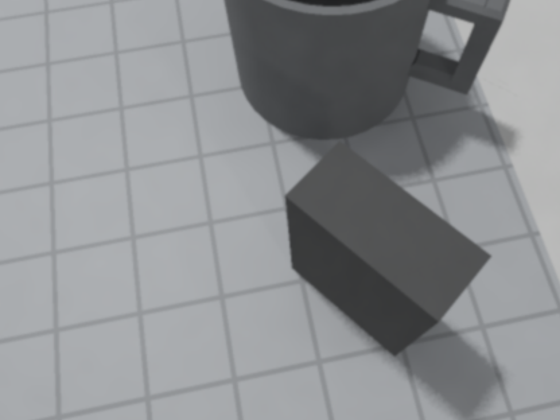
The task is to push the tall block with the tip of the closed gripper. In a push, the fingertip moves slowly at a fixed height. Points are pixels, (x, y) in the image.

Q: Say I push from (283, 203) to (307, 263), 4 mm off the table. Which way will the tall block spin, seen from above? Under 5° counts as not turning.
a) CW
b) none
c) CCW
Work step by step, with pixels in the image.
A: In the image, it goes mostly down.
The center of mass is at (370, 263). Projected to the push's height, it's at (361, 286).
The push's line passes left of the center of mass.
Pushing down, left of the center of mass, turns it counterclockwise.
Answer: c
